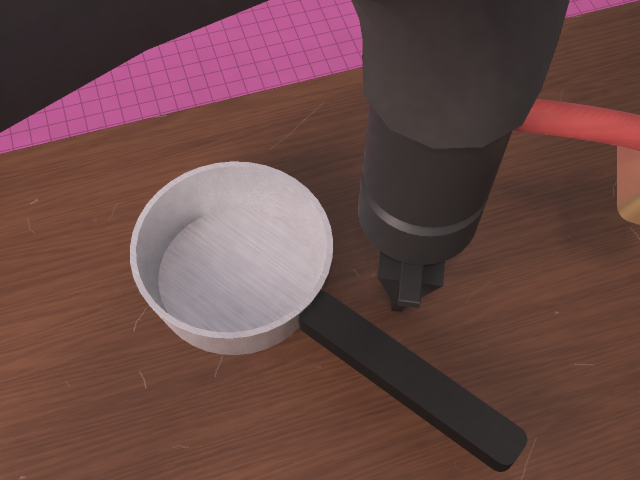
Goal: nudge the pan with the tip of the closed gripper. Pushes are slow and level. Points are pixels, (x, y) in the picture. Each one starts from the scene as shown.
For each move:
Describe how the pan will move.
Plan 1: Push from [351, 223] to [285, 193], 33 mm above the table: It slides, and turns counterclockwise by about 25° (seen from above).
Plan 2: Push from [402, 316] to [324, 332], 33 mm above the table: It slides, and turns clockwise by about 20° (seen from above).
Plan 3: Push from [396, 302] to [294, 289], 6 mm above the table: It slides along with almost no turn.
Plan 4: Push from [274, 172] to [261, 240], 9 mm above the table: It slides along with almost no turn.
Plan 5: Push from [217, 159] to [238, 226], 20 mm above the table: It slides along with almost no turn.
